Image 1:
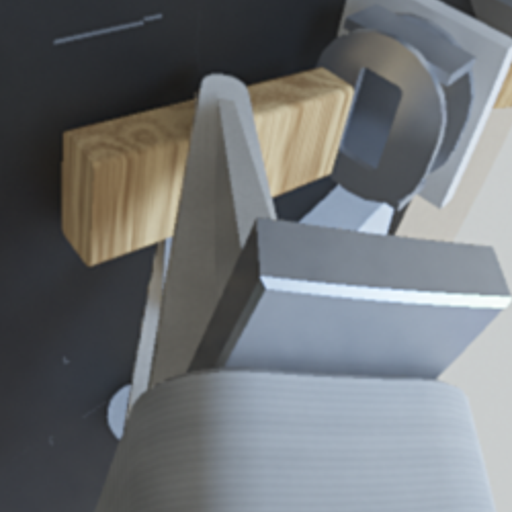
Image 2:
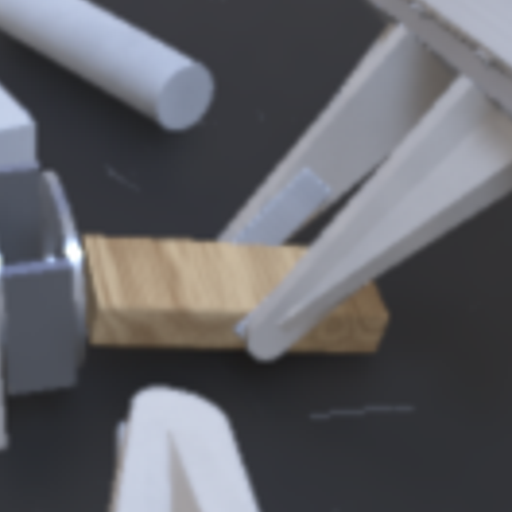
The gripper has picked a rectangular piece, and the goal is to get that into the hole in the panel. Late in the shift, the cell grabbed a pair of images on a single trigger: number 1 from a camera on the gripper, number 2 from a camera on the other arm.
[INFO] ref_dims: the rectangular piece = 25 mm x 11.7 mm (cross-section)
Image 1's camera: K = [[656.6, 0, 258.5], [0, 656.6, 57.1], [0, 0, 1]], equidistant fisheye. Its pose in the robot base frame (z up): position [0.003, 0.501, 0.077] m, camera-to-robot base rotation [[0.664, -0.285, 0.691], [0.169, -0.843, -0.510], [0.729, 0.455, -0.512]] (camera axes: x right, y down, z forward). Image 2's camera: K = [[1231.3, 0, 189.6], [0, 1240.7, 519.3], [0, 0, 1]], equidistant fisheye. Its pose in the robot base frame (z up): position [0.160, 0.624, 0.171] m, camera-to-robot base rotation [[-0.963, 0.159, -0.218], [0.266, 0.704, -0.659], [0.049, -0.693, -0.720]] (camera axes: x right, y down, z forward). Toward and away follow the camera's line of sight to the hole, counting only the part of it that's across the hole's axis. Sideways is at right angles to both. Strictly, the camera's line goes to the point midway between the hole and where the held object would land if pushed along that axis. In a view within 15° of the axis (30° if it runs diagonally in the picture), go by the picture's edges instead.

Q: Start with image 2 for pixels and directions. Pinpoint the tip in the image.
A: (86, 289)

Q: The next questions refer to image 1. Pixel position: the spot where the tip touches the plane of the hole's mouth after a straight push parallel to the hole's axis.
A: (337, 114)

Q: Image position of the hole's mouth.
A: (368, 121)

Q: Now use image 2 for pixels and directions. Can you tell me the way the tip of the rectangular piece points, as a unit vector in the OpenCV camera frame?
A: [-0.96, 0.01, -0.28]

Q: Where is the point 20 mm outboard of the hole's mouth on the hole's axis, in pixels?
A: (157, 256)

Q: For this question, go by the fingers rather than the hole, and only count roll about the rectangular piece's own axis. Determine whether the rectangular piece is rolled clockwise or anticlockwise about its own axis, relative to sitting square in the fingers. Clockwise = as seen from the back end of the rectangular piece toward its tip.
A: anticlockwise

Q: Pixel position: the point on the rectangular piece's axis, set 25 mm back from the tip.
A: (198, 293)

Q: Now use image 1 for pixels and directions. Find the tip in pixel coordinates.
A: (324, 122)

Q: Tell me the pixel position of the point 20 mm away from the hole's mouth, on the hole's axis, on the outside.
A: (318, 154)

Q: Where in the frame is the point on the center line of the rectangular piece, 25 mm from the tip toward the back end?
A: (244, 148)

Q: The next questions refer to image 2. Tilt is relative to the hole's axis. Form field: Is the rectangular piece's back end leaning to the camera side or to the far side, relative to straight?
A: The back end leans 1.8° to the far side.

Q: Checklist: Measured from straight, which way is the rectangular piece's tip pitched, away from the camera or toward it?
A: The tip is pitched 1.8° toward the camera.

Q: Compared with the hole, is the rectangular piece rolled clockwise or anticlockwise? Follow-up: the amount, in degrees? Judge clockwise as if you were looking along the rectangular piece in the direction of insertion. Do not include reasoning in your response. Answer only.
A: 3.3° anticlockwise

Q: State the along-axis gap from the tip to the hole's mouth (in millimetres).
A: 5.4

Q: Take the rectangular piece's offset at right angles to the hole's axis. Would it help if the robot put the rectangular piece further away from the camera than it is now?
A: No

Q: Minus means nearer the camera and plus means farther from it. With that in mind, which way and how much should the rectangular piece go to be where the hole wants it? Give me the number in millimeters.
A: -7.6 mm

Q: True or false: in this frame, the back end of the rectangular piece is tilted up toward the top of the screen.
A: False

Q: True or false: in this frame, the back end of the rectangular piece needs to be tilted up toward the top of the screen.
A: True

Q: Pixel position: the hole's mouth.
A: (64, 268)

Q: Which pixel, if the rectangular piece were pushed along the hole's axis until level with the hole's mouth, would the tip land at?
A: (62, 292)

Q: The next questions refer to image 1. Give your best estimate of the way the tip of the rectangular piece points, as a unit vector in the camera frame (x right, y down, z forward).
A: [0.75, -0.16, 0.64]
